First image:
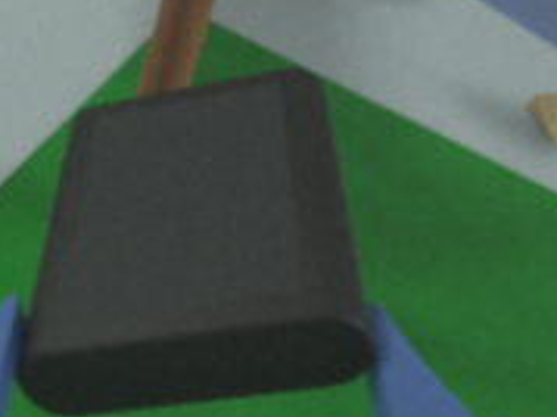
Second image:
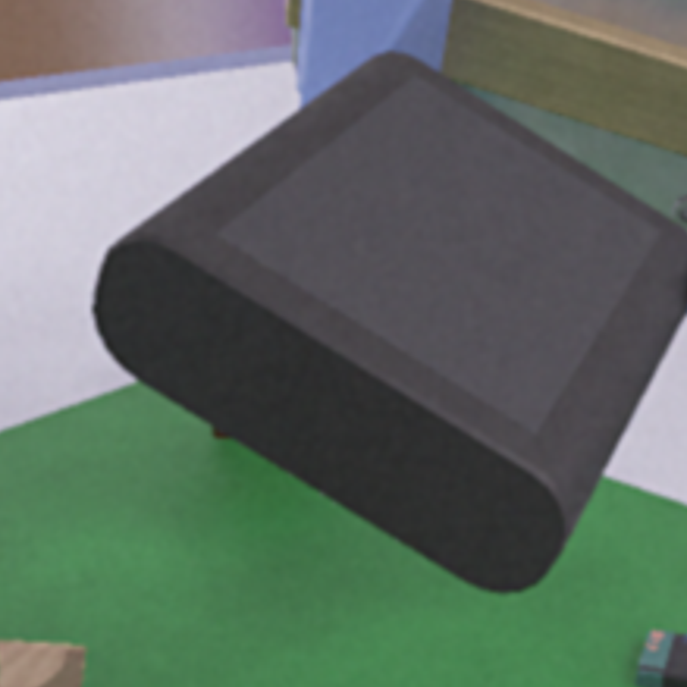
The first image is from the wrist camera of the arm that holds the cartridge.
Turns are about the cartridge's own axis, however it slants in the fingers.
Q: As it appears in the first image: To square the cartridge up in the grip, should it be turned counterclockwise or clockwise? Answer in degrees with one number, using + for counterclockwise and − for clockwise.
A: -14

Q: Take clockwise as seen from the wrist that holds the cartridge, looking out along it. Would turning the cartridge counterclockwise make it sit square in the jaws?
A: No

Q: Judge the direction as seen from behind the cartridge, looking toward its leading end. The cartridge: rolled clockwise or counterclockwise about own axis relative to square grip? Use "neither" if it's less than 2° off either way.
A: Counterclockwise

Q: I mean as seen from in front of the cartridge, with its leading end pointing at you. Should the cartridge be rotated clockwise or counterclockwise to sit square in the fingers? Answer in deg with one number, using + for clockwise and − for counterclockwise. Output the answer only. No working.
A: -14
